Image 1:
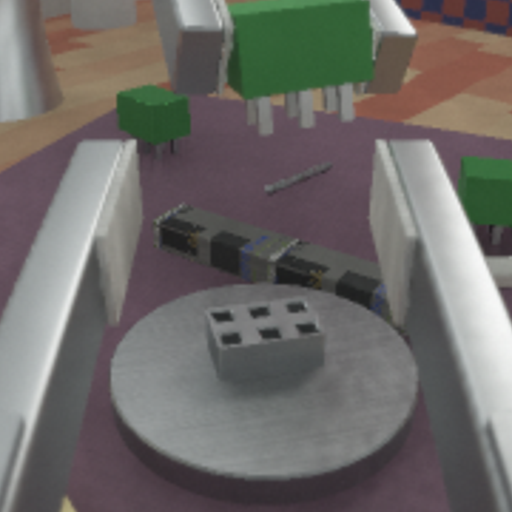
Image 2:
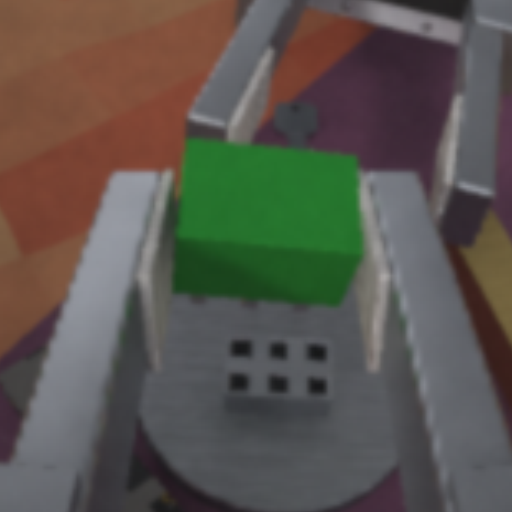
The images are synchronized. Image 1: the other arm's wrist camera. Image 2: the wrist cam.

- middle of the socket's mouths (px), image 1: (265, 321)
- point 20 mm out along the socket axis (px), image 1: (266, 265)
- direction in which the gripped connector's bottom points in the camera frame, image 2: [-0.15, 0.55, 0.82]
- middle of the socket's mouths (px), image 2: (279, 365)
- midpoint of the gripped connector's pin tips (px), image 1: (299, 120)
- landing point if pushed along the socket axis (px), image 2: (240, 393)

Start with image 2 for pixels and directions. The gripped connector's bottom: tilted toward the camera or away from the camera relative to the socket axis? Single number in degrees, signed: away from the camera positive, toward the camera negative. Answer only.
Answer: 4
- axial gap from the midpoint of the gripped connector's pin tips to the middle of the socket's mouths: 0.0609 m
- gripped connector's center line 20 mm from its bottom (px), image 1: (293, 52)

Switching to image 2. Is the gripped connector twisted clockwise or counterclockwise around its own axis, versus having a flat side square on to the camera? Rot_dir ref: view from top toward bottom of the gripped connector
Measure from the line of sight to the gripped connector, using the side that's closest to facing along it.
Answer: counterclockwise

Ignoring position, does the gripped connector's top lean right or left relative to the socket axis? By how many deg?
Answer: 6 degrees right

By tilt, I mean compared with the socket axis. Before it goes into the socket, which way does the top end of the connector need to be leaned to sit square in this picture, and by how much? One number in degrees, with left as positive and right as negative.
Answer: 6°

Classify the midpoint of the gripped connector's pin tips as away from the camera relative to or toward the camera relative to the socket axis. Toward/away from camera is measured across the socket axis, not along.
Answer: toward
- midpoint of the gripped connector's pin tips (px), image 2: (249, 279)
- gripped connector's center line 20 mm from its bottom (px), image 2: (262, 232)
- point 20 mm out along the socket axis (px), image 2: (284, 333)
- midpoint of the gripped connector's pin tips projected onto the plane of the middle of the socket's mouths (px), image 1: (292, 299)

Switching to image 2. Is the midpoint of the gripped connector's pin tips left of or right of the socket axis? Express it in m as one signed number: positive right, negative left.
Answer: -0.0109

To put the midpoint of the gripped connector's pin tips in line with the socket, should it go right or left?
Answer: right

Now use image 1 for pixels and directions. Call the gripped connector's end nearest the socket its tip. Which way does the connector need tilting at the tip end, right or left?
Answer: Left

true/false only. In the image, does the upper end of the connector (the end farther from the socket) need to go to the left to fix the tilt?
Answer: false

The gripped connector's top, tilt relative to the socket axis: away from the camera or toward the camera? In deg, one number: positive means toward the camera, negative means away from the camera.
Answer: -2
